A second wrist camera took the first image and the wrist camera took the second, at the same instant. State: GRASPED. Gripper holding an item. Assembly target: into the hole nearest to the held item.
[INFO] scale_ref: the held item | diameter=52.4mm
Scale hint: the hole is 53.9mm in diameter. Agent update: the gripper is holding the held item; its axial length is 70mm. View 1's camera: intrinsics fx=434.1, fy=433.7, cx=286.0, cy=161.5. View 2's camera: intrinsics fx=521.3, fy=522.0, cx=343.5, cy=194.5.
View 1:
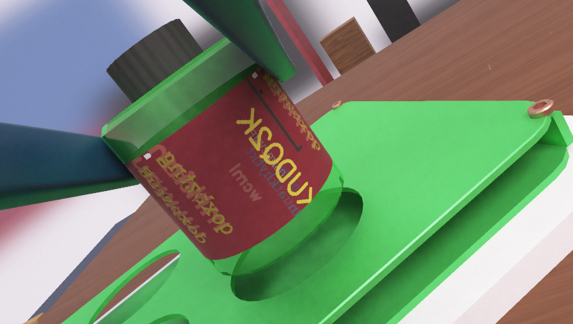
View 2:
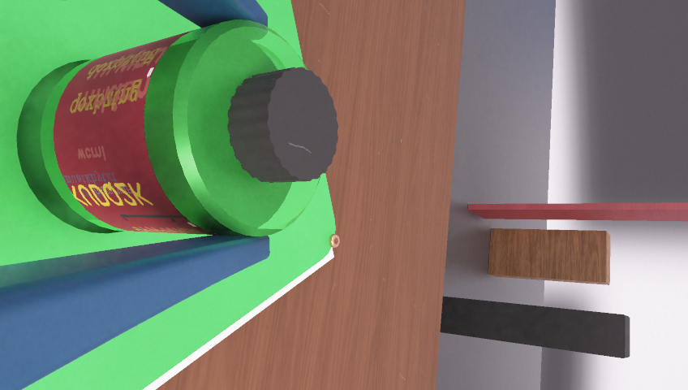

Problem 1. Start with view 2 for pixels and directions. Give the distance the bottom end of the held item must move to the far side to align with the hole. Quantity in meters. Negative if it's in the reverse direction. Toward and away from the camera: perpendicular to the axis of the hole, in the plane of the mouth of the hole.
-0.0007
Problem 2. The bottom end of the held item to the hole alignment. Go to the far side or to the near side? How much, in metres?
Near side, 0.0007 m
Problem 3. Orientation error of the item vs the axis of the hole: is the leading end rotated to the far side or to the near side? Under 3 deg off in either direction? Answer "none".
none
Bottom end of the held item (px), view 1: (280, 221)
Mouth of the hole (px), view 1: (294, 238)
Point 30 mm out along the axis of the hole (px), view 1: (241, 171)
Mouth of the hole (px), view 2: (109, 147)
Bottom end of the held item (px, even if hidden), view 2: (126, 145)
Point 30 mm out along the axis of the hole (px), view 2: (170, 140)
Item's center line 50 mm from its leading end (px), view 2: (243, 131)
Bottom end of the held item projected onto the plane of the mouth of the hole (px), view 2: (111, 146)
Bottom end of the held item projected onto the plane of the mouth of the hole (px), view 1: (293, 237)
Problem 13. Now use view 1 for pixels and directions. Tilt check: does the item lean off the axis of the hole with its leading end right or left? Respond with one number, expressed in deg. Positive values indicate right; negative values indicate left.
0
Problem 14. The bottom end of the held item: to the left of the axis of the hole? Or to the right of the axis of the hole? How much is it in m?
0.0000 m
